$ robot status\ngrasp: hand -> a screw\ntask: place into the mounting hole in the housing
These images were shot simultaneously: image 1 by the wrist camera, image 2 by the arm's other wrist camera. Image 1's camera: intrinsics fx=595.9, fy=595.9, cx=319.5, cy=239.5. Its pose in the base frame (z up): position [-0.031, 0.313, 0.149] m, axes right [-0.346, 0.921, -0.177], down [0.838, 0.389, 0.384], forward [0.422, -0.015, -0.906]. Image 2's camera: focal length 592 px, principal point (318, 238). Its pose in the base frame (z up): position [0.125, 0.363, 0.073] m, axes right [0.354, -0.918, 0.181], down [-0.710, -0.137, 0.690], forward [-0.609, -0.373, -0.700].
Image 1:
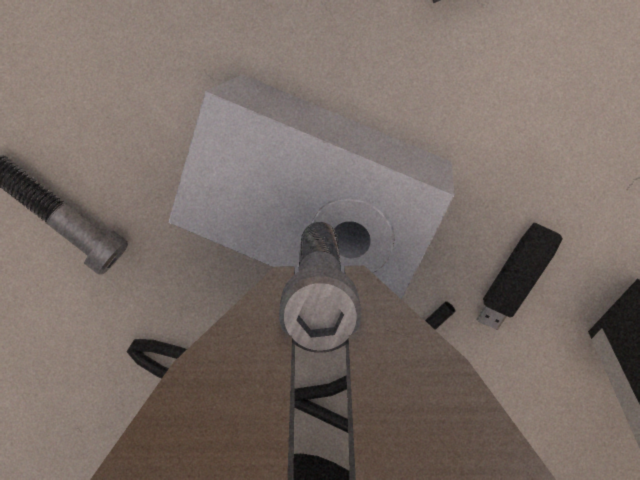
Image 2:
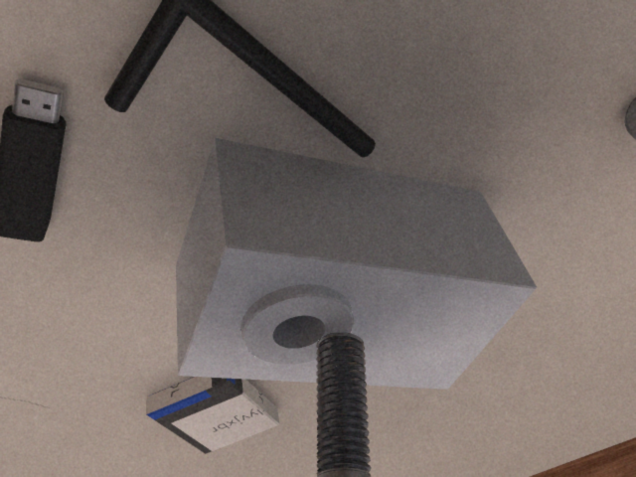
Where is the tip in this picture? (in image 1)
(319, 238)

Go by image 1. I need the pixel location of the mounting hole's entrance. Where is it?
(350, 240)

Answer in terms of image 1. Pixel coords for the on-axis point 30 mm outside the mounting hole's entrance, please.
(333, 290)

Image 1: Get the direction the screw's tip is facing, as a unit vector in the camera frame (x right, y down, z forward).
[0.00, -0.28, 0.96]

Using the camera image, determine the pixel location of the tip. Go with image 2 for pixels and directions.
(340, 343)

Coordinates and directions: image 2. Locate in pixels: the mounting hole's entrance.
(299, 332)

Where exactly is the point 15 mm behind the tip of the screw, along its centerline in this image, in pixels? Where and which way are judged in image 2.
(342, 413)

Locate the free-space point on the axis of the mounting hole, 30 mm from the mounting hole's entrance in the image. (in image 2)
(327, 472)

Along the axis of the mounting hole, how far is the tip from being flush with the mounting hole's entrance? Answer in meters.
0.0033 m

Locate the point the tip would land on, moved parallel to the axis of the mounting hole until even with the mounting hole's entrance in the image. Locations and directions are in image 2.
(337, 330)

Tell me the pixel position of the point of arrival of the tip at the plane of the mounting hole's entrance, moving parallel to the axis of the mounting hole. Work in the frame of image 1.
(321, 234)

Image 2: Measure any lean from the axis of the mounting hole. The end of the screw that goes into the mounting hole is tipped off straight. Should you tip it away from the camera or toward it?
away

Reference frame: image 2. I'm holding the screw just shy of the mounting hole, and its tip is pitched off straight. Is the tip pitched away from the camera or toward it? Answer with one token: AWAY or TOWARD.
TOWARD

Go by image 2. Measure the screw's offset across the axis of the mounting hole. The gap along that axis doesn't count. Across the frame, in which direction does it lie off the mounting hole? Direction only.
right

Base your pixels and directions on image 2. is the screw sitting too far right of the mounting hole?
yes

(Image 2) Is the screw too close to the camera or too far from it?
Too far

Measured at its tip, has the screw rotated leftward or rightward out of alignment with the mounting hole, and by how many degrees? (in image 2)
Rightward, 11°

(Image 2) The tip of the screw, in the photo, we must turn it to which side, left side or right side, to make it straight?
left

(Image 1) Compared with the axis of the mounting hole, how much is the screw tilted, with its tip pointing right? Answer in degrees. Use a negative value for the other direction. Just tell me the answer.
-7

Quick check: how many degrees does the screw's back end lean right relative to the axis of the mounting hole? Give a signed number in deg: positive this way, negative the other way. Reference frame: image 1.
7

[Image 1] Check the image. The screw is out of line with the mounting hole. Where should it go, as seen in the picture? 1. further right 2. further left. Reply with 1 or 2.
1

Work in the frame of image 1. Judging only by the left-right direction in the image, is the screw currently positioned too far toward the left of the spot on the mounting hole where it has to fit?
Yes
